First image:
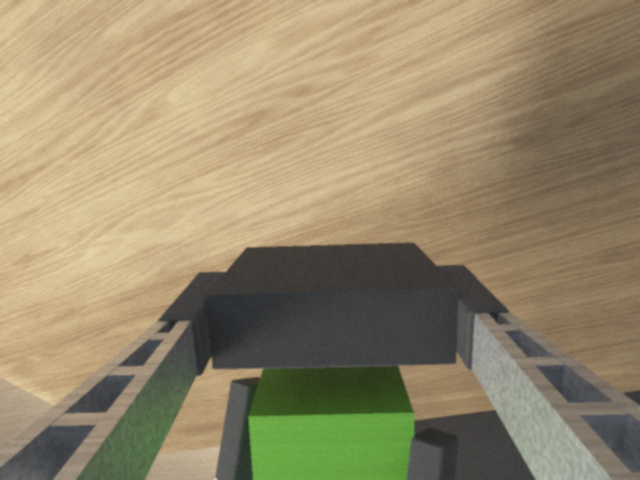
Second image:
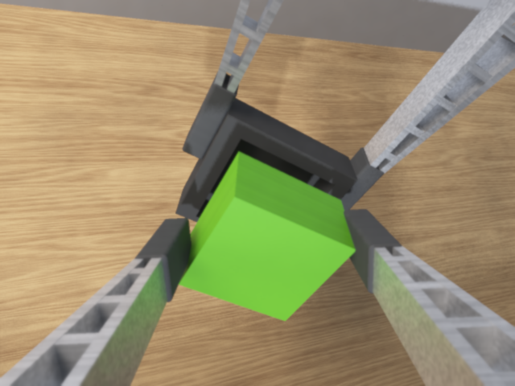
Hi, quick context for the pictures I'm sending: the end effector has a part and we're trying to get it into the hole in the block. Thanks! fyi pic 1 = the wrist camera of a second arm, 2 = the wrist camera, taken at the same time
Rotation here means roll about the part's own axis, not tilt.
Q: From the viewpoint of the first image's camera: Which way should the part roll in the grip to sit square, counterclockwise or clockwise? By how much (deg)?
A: Clockwise, 32°
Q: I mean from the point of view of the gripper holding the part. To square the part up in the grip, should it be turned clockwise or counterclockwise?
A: Counterclockwise
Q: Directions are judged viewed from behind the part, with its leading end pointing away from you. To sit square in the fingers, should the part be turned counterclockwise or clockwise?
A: Counterclockwise
